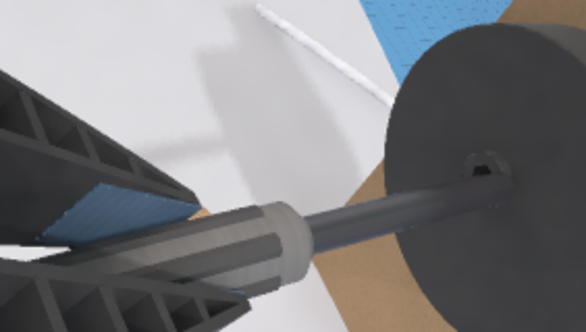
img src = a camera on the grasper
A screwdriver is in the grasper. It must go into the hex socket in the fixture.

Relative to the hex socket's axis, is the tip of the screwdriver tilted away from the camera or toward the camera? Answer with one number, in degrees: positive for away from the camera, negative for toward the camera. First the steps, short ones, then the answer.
If it were straight, the screwdriver would be seen about 40° from end-on
It's seen about 40° from end-on
Its rear end leans 40 - 40 = 0°
=> 0
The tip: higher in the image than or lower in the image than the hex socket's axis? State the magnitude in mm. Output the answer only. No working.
lower, 2.9 mm
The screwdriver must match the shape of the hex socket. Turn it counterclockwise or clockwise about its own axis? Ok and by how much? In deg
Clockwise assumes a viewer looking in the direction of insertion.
0 degrees
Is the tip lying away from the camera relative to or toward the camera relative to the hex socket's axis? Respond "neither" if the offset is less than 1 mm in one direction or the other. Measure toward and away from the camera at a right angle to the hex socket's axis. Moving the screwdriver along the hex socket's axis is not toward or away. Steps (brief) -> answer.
Tip at x=503, y=186, hex socket at x=483, y=180
Gap along the axis ≈ 0.2 mm
Pushed straight in, it lands at x=503, y=185
Its miss has a component of 18.6 px toward the camera
Scale that way ≈ 2.75 px/mm
Offset = 18.6 / 2.75 = 6.8 mm
=> toward
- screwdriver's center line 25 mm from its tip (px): x=440, y=201
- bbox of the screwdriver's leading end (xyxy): [493, 173, 513, 198]
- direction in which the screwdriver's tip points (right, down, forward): [0.88, -0.27, 0.39]
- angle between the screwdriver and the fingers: 35 degrees
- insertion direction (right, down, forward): [0.87, -0.28, 0.40]
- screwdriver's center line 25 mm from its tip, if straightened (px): x=441, y=202
